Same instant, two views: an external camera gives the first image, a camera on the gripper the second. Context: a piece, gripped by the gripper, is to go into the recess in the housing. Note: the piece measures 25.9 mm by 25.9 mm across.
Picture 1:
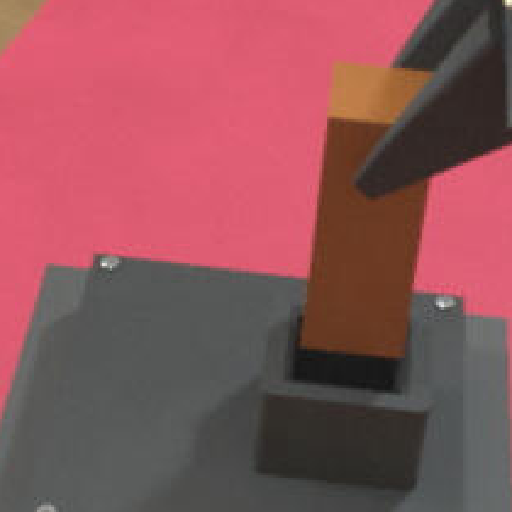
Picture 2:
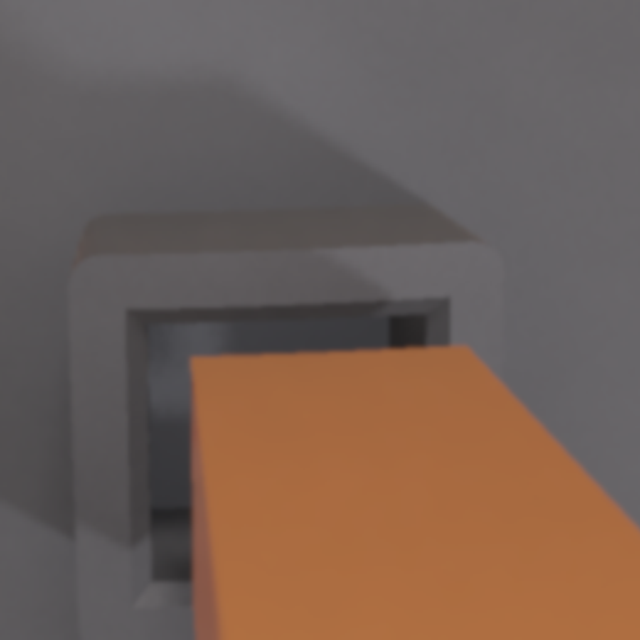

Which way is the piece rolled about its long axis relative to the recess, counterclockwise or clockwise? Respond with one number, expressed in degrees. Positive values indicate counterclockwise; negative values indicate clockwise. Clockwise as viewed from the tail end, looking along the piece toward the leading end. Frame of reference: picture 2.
0

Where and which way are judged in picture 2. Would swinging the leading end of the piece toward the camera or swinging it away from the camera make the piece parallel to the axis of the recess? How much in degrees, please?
0 degrees

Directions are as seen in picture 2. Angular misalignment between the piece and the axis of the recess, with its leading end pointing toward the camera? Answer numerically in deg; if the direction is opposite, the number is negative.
0

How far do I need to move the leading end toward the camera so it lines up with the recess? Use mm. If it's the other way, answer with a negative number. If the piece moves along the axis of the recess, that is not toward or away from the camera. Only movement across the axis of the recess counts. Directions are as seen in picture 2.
1.2

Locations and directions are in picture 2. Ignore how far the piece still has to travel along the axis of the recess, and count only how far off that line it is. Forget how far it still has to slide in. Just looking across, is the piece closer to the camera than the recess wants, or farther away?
farther away
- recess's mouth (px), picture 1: (349, 348)
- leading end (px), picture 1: (353, 321)
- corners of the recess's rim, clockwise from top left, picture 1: (299, 309), (404, 321), (401, 390), (291, 377)
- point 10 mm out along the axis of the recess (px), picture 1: (353, 318)
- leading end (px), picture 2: (329, 481)
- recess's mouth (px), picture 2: (290, 459)
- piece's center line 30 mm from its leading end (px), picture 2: (376, 609)
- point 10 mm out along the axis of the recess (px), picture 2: (300, 492)
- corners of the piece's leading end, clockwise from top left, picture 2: (191, 356), (466, 344), (458, 594), (193, 608)
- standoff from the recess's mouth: 6.5 mm
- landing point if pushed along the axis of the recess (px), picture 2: (321, 460)
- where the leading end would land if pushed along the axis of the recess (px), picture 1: (350, 341)
